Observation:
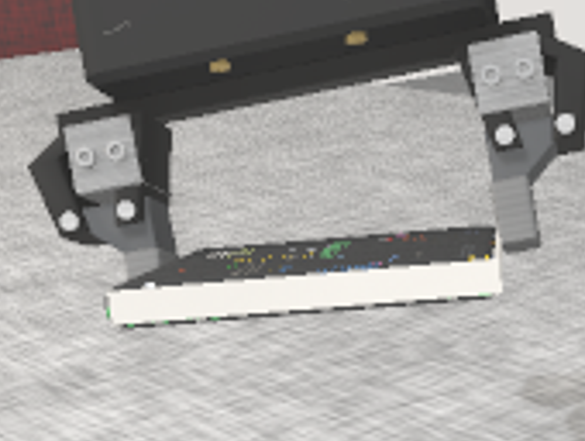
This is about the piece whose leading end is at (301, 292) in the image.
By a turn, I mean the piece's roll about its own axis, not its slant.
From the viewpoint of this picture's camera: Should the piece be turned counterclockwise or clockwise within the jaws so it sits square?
Counterclockwise
